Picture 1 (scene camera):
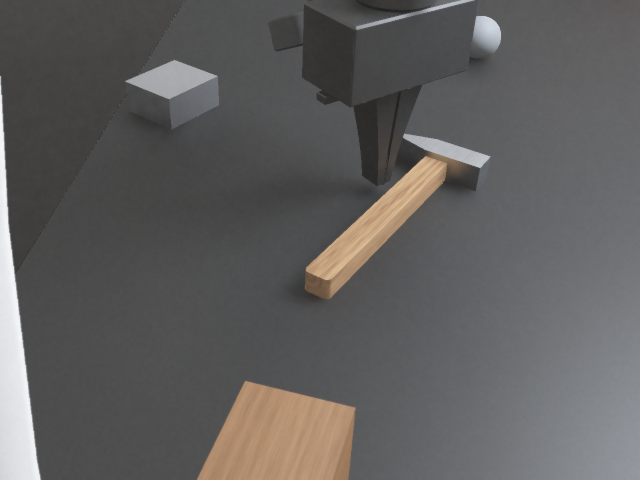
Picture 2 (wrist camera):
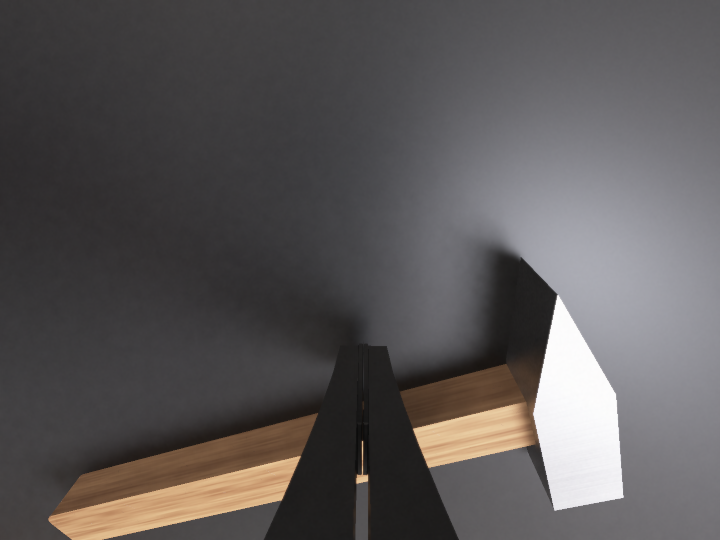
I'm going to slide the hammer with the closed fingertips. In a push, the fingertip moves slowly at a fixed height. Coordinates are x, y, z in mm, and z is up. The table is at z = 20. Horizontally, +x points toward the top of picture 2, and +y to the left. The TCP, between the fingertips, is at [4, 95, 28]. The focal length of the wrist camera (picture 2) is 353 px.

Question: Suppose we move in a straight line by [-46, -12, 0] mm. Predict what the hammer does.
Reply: It slides, and turns counterclockwise by about 35° (seen from above).

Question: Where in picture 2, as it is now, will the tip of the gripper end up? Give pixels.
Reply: [396, 466]

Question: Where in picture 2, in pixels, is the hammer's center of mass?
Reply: [519, 415]

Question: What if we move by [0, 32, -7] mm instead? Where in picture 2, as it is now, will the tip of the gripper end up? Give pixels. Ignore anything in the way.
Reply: [264, 350]
